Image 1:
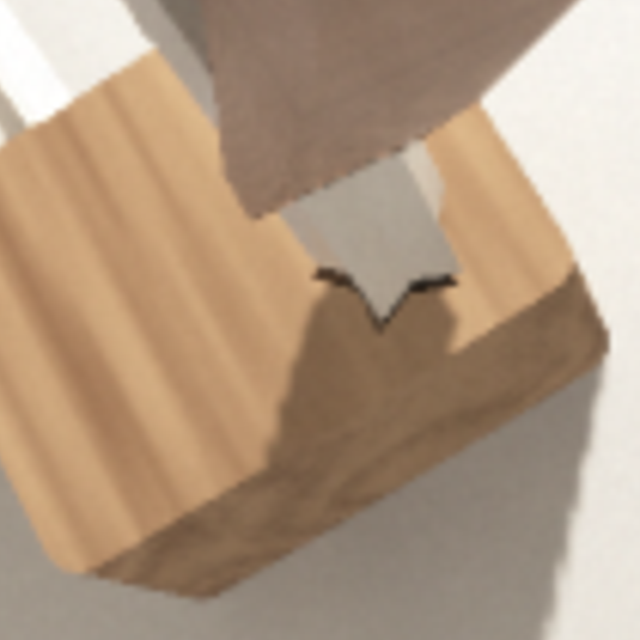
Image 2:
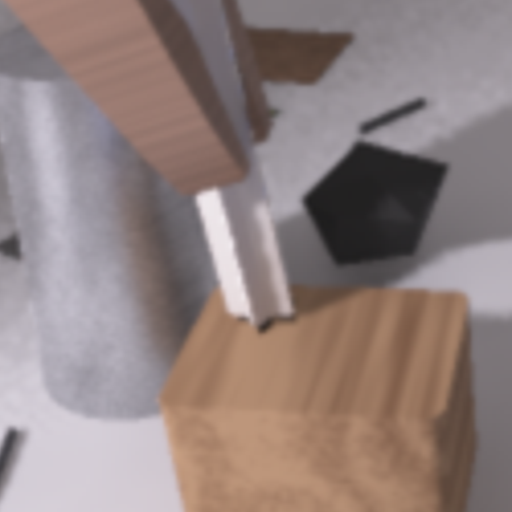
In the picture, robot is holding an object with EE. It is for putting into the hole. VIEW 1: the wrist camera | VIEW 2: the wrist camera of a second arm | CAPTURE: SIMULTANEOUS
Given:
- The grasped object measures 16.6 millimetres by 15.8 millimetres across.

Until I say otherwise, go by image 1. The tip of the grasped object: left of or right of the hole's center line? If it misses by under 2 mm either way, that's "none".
none

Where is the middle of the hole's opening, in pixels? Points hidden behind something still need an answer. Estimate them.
(386, 257)

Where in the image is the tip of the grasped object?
(393, 246)

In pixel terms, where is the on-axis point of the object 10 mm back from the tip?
(374, 215)

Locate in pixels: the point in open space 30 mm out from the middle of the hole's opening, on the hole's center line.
(326, 185)

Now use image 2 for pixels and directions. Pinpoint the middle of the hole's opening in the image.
(270, 314)

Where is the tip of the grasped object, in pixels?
(263, 307)

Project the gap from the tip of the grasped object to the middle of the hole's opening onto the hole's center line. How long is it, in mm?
2.0 mm

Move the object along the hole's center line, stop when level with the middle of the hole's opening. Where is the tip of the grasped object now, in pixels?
(264, 314)

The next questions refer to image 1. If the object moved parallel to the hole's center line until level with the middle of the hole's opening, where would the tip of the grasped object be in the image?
(396, 250)

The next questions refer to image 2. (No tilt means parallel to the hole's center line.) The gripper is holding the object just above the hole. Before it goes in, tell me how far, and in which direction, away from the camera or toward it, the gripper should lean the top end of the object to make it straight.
4 degrees, away from the camera

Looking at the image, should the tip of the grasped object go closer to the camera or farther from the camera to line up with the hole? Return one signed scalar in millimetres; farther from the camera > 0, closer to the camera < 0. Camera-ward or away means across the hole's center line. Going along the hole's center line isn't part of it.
-0.4
